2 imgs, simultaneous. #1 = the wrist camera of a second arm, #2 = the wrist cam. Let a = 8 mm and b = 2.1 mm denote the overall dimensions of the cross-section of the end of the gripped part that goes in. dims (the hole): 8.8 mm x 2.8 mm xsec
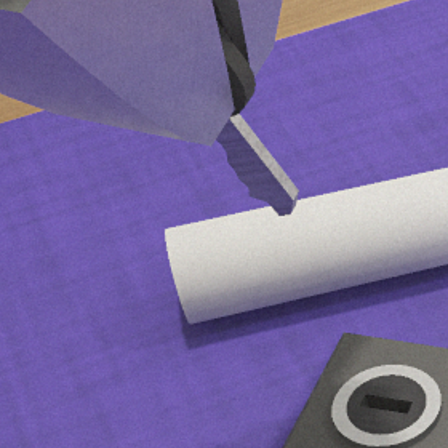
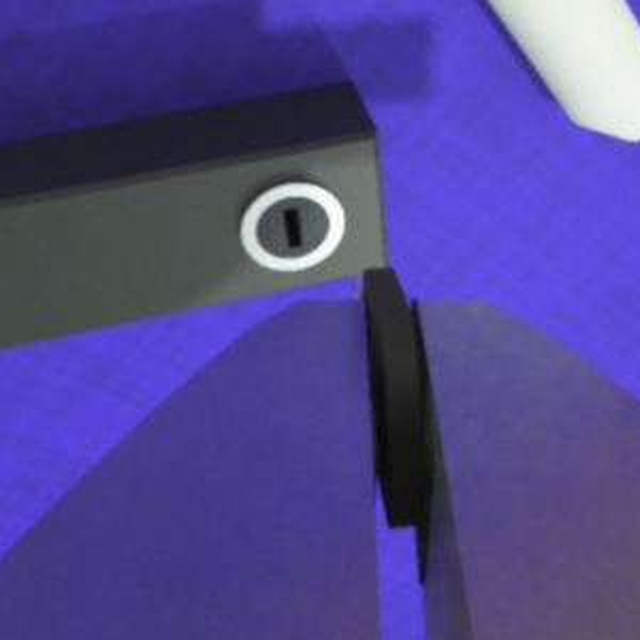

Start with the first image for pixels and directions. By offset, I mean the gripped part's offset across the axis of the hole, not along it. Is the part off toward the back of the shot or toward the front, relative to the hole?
Toward the back
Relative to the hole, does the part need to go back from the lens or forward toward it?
Forward toward the lens, 11.2 mm.
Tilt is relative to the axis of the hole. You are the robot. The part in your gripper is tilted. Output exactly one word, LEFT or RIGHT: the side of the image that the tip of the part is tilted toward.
RIGHT
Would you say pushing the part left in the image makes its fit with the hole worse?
Yes
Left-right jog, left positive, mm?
-8.6 mm
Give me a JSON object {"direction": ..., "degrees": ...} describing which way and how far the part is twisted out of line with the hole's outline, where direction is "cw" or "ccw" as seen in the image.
{"direction": "cw", "degrees": 5.4}
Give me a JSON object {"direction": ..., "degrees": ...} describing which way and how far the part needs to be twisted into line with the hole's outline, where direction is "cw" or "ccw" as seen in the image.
{"direction": "ccw", "degrees": 5.4}
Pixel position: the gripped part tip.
(287, 210)
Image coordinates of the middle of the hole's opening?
(386, 404)
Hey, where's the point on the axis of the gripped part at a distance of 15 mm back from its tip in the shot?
(232, 141)
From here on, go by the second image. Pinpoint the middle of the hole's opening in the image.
(293, 228)
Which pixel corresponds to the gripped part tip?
(362, 293)
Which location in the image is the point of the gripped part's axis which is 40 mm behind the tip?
(399, 423)
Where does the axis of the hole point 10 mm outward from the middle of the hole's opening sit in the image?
(302, 260)
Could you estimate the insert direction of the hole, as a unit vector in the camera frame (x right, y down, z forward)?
[-0.21, -0.50, 0.84]
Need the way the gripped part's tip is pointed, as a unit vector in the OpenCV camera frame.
[-0.07, -0.18, 0.98]
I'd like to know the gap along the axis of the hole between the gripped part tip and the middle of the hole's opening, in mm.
37.4 mm
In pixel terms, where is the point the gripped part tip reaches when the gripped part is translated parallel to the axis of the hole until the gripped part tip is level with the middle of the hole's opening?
(313, 162)
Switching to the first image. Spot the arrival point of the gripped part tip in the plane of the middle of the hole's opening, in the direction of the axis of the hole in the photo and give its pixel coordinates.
(328, 371)
